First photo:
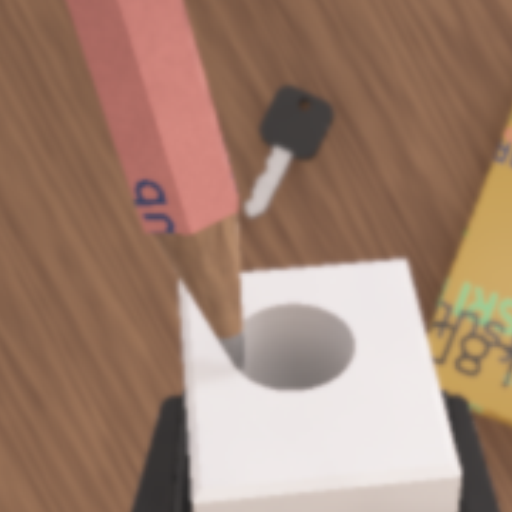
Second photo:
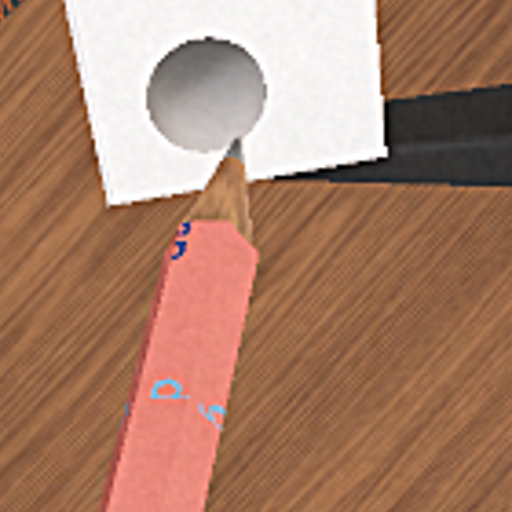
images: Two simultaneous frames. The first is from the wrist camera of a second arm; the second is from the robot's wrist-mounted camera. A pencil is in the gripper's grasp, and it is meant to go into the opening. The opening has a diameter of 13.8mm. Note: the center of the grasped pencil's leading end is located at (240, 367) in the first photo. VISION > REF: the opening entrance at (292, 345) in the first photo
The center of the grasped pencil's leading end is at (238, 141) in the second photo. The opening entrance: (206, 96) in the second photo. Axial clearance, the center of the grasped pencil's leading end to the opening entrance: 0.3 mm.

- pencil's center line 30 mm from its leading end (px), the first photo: (156, 98)
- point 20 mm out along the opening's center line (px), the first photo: (287, 196)
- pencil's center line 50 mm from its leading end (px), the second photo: (157, 478)
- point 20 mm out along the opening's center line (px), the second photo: (215, 185)
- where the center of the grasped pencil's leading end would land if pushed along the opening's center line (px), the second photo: (238, 139)
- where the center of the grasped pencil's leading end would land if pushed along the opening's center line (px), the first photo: (240, 369)

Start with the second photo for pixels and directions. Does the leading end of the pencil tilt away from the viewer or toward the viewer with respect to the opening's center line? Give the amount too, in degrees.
toward, 11 degrees

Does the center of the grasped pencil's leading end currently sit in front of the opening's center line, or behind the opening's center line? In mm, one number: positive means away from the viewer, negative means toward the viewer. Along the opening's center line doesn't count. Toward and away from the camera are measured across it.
5.8

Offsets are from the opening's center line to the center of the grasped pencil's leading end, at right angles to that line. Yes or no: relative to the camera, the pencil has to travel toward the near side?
Yes

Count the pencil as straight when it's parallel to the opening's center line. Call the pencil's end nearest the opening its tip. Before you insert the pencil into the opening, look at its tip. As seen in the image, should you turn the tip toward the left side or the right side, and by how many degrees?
The left side, 14 degrees

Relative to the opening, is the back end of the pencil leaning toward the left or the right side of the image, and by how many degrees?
Toward the left side, 14 degrees

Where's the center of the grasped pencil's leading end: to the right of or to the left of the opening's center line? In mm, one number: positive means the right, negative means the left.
3.0

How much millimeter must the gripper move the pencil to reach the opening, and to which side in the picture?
3.0 mm to the left

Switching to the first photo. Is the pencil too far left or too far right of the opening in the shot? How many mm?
Left, 5.8 mm

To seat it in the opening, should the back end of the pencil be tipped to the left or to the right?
right

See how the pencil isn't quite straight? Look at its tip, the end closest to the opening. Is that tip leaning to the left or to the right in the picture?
Right
